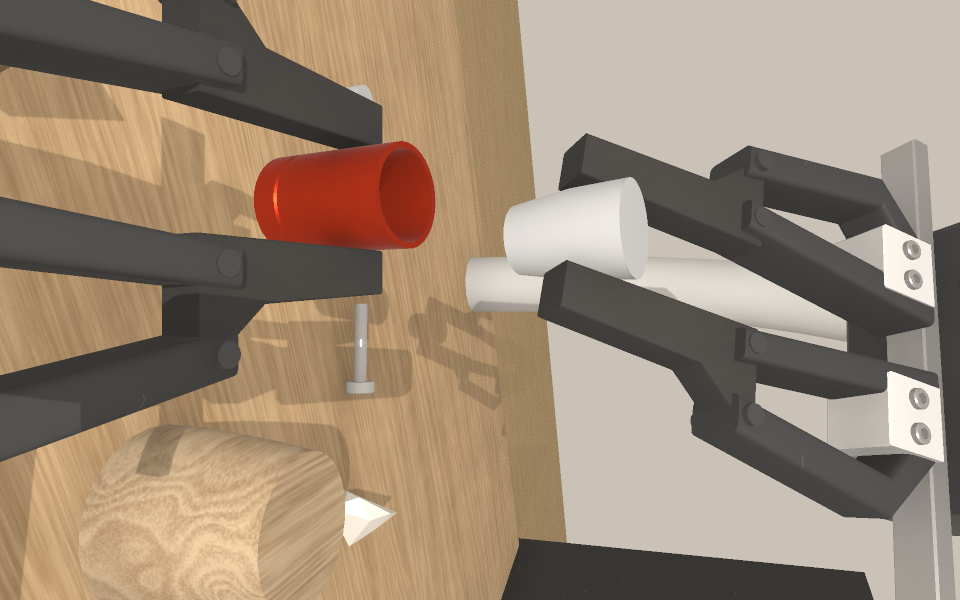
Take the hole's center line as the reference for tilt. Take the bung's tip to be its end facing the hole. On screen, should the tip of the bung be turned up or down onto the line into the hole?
up
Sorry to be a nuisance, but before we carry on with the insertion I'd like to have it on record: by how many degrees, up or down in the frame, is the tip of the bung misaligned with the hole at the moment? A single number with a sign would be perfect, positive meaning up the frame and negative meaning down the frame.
-3°
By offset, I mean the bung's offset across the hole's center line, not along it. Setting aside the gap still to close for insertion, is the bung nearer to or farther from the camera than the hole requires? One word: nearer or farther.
farther
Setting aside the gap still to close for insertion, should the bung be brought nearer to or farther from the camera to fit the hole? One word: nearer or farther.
nearer
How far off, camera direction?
11.9 mm too far from the camera.
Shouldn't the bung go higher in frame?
Yes
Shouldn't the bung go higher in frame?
Yes
